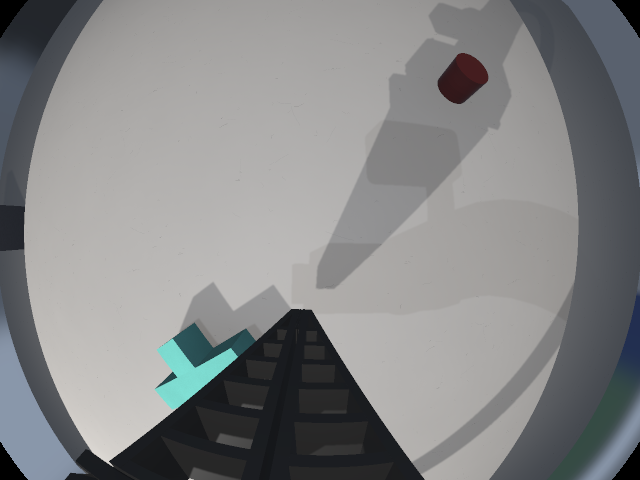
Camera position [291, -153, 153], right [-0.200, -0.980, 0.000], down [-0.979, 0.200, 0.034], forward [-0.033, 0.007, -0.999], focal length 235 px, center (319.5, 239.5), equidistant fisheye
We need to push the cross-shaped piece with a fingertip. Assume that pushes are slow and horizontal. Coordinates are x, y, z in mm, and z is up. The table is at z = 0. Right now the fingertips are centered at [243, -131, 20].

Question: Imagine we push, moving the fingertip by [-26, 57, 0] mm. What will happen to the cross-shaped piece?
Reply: It slides along with almost no turn.
